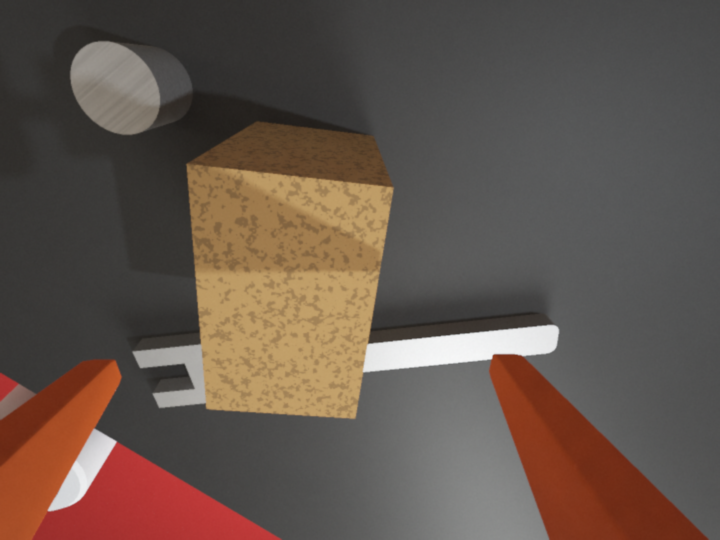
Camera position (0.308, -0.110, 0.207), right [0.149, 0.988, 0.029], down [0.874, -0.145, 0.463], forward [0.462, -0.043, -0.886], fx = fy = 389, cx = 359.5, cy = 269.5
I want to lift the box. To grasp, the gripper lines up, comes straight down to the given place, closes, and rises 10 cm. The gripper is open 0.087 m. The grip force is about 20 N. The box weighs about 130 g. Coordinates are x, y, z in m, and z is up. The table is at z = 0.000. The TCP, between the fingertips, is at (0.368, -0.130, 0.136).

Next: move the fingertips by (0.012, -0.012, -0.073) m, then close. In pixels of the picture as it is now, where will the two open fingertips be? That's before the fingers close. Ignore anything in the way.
(194, 273) and (404, 271)

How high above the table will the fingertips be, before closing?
0.064 m

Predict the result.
It's held firmly, and lifts cleanly.
